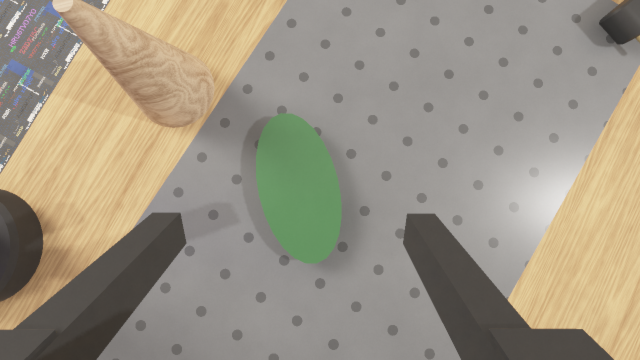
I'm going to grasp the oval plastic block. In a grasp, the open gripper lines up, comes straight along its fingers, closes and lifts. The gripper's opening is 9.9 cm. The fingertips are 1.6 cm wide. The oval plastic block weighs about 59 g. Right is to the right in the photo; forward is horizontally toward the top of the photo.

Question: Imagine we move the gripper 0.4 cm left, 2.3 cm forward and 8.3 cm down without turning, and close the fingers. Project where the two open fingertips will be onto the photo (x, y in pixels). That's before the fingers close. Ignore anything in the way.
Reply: (233, 185) and (364, 186)

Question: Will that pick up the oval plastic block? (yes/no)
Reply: yes
